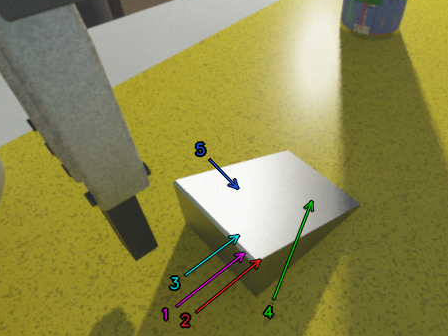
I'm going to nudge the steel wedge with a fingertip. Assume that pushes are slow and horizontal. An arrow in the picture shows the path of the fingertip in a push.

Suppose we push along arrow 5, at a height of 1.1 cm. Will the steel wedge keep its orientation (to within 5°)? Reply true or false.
true
